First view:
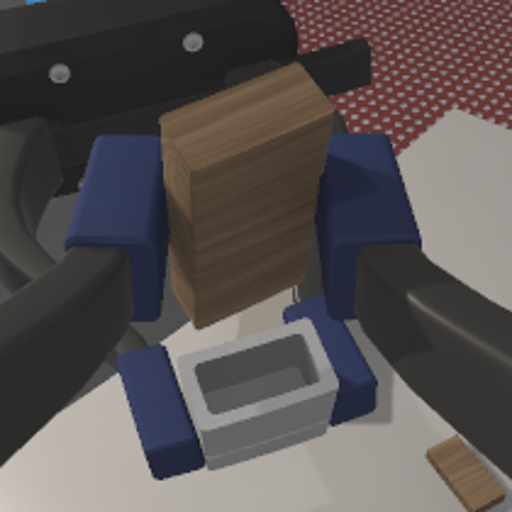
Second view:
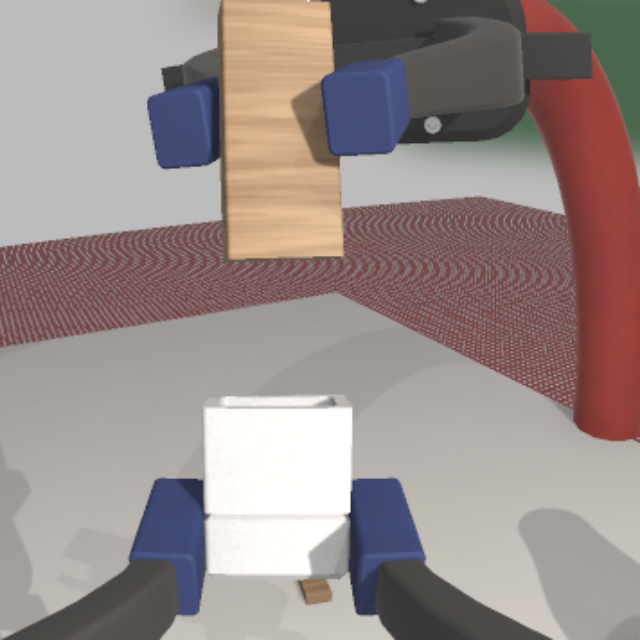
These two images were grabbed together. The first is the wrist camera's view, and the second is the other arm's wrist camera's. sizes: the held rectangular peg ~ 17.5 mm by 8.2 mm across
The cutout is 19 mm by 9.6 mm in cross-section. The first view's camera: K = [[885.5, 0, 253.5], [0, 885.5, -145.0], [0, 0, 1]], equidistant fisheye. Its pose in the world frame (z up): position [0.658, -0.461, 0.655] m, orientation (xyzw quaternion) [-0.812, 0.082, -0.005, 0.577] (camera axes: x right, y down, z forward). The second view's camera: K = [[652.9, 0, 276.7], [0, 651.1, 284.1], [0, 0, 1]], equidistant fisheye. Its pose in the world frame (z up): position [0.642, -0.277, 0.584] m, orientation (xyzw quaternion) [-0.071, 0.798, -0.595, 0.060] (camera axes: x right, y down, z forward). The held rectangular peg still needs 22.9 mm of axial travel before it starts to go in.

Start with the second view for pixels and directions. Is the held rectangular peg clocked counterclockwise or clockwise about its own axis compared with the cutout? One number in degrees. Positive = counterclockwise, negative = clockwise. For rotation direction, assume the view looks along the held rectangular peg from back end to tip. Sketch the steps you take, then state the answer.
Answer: Across its tip, its midline runs from (225, 260) to (337, 257)
Matched to the cutout, that would run from (225, 261) to (339, 257)
So it's rolled about 10° counterclockwise
So: 10
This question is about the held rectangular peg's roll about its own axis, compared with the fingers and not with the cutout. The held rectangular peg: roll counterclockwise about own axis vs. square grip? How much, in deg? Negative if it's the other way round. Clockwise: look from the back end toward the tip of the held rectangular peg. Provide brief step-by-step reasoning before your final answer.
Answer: Across its tip, its midline runs from (225, 260) to (337, 257)
Square in the fingers, that would run from (229, 262) to (338, 256)
So it's rolled about 28° counterclockwise
So: 28
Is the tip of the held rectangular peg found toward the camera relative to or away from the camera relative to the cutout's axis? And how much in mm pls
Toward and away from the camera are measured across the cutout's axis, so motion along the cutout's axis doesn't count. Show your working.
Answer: The second view: tip at (282, 259), cutout at (277, 401)
The first view: tip at (238, 284), cutout at (257, 373)
Let g be the gap along the axis, d the offset away from the second view's camera, and s the offset to the right in the second view
s ≈ 0.8 mm
In the second view it looks 21.6 mm out along the axis: 0.99 g + 0.16 d = 21.6
In the first view it looks 13.2 mm out along the axis: 0.34 g - 0.88 d - 0.33 s = 13.2
Solving: g = 22.9 mm, d = -6.5 mm
So: 6.5 mm toward
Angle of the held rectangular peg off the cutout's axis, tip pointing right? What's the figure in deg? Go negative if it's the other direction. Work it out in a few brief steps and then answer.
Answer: Tip at (282, 259)
30 mm back along its center line: (275, 72)
If it were straight, that would be at (282, 72)
The difference has a component of 7.0 px left
At about 6.29 px/mm, that's 7.0 / 6.29 = 1.1 mm
Its back end leans asin(1.1 / 30) = 2° that way, so its tip points right
So: 2
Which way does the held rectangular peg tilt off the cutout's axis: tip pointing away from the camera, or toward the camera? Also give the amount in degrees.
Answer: 0°
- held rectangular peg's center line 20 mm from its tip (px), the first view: (242, 214)
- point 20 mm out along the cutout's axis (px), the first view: (258, 327)
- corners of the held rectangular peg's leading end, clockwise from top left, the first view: (170, 286), (276, 238), (305, 280), (196, 331)
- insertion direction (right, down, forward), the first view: [0.00, 0.80, 0.59]
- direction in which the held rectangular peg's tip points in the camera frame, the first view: [-0.04, 0.81, 0.58]
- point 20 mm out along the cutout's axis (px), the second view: (277, 279)
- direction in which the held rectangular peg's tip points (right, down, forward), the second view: [0.04, 1.00, -0.02]
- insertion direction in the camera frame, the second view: [0.00, 1.00, -0.02]
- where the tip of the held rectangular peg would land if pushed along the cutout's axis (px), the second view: (282, 407)
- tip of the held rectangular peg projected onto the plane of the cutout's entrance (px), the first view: (239, 342)
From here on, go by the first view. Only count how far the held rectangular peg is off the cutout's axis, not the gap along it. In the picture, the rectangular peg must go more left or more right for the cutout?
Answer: More right
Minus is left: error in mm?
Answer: -2.9 mm
